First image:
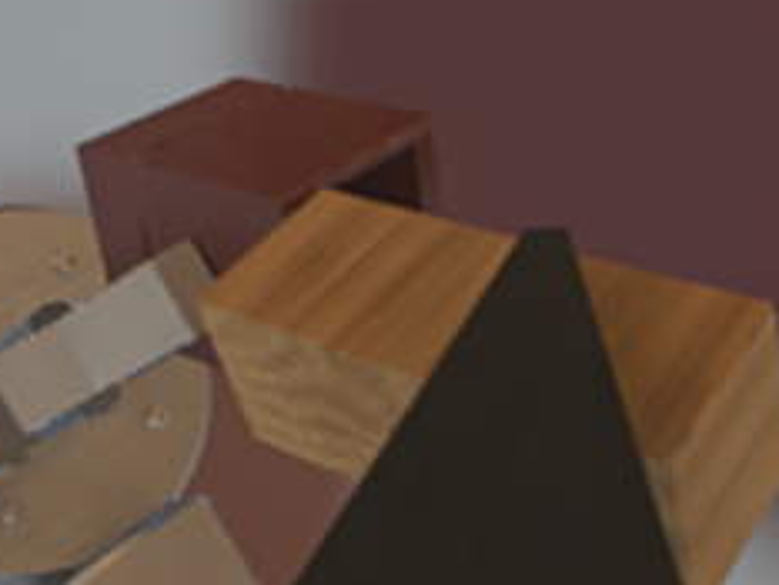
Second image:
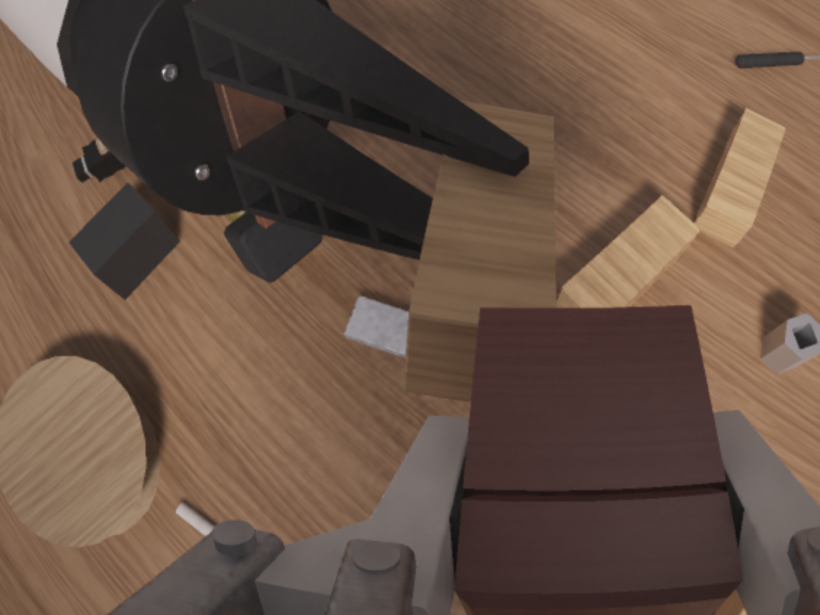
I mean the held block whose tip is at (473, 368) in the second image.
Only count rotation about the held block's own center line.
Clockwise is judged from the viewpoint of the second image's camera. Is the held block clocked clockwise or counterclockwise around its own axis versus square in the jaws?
clockwise
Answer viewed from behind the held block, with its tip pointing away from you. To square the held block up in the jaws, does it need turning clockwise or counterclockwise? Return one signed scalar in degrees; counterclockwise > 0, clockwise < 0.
-12
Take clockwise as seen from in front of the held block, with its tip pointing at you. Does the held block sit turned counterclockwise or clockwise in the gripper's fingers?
clockwise
